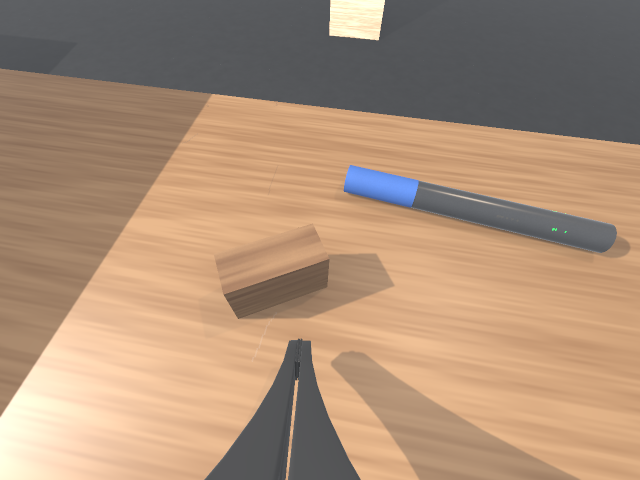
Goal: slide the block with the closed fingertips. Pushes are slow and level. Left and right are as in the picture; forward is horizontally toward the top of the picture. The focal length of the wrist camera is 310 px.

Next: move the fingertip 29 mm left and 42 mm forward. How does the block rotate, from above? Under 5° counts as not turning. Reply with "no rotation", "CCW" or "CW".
CW

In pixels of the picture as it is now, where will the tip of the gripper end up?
(241, 255)

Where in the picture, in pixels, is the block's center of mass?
(274, 271)
